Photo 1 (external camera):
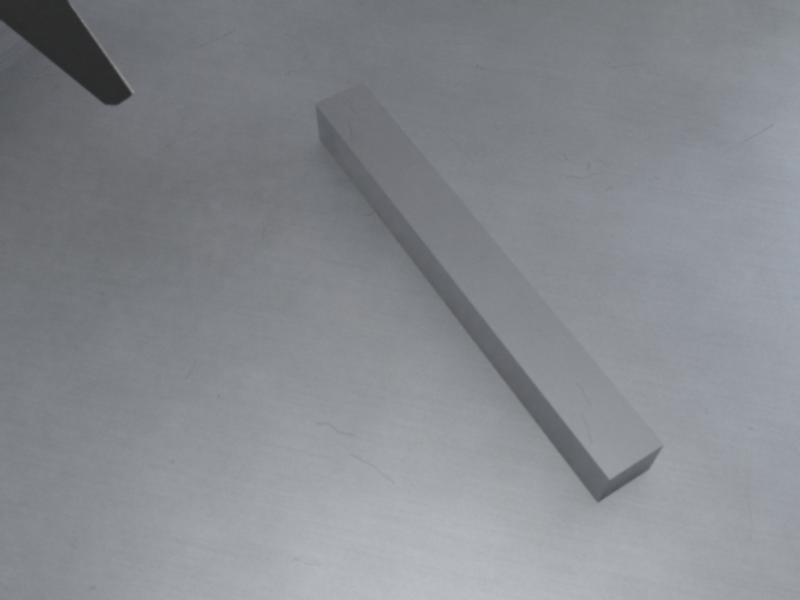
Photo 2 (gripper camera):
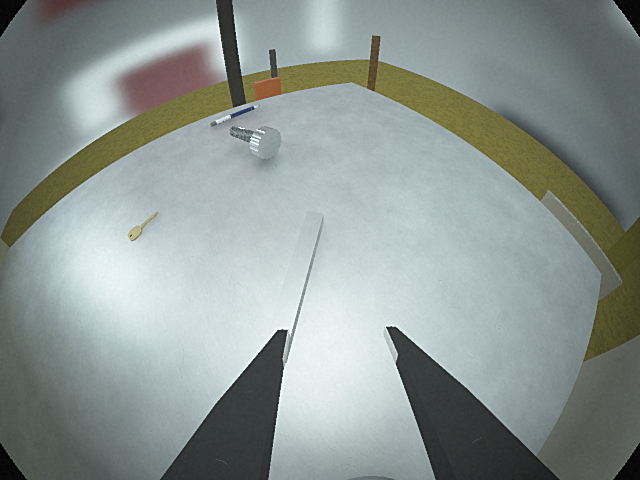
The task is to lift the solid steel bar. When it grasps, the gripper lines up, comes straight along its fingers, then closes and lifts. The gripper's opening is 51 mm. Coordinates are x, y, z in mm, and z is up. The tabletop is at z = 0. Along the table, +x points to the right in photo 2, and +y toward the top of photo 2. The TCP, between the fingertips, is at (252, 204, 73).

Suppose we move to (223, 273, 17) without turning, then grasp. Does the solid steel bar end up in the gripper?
Yes
